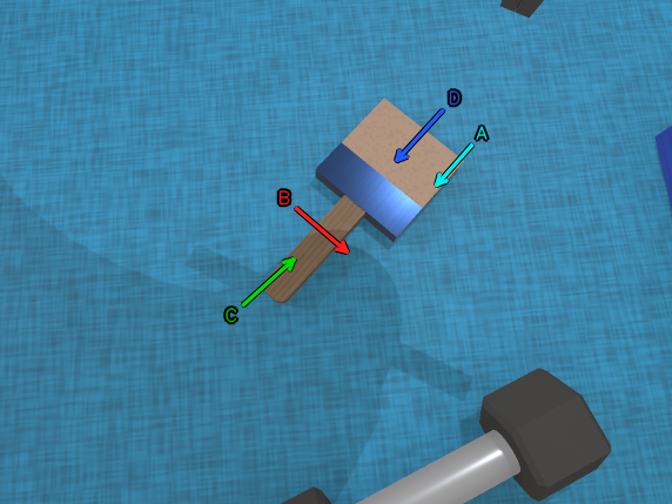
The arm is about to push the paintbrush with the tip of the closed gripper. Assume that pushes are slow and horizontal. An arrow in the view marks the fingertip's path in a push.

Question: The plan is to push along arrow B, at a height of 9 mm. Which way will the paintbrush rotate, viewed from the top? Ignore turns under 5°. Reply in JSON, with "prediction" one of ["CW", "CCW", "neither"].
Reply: {"prediction": "CCW"}
